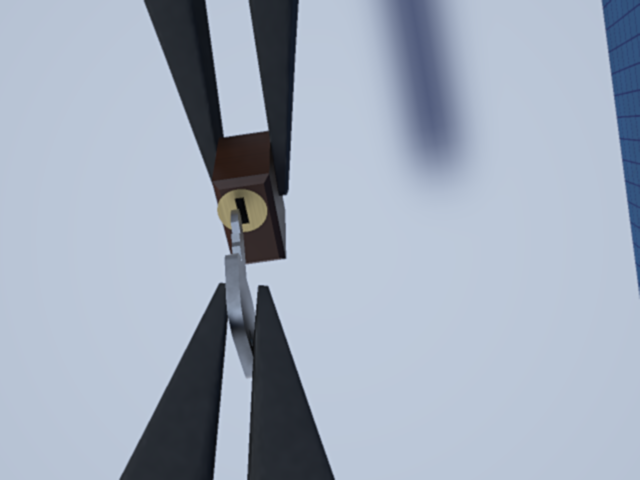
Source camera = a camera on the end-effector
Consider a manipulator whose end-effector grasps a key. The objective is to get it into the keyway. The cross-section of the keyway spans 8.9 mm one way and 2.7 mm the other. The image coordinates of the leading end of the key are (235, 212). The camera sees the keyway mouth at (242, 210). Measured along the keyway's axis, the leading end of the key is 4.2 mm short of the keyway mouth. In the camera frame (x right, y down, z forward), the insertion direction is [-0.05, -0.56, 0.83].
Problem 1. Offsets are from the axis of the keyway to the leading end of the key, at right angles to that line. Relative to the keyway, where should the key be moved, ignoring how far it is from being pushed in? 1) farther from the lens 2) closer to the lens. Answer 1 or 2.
1

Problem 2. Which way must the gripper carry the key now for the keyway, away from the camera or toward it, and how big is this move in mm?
Away from the camera, 1.8 mm.

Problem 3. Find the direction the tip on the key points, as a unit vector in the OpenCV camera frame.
[-0.14, -0.66, 0.74]

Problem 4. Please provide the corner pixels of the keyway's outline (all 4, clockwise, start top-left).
(234, 198), (243, 197), (249, 223), (240, 224)

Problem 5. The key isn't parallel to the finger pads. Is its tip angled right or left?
left

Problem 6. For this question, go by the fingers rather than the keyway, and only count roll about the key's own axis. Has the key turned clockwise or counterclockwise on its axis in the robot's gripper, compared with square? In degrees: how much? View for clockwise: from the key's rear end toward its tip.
14° counterclockwise

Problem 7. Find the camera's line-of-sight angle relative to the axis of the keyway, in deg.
32

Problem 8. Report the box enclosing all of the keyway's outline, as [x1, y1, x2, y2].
[234, 197, 249, 224]

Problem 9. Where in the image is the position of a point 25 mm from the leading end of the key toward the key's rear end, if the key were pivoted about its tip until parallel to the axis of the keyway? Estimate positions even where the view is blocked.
(230, 266)

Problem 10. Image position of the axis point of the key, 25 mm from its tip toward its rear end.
(240, 275)

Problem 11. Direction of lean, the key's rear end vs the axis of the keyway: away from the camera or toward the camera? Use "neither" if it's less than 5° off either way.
away

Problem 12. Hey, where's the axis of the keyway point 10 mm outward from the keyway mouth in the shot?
(240, 230)

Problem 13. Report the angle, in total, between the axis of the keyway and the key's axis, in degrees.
9
